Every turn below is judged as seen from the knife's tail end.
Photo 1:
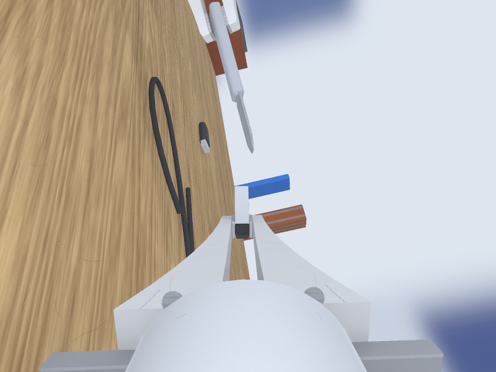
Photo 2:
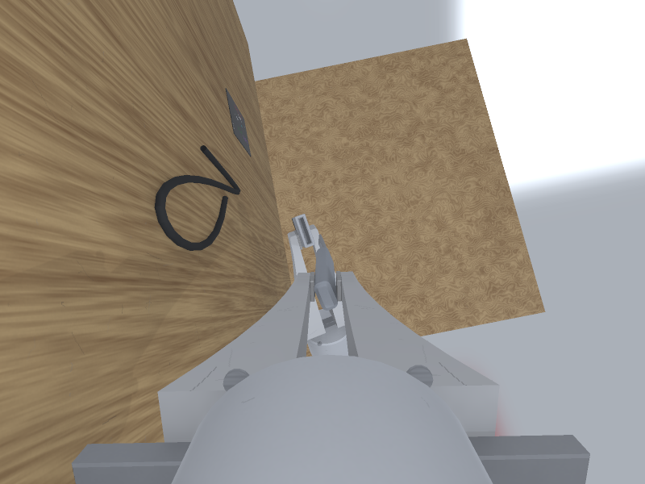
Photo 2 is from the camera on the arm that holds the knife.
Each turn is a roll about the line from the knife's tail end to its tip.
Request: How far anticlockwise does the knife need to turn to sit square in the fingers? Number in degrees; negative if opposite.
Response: -20.9
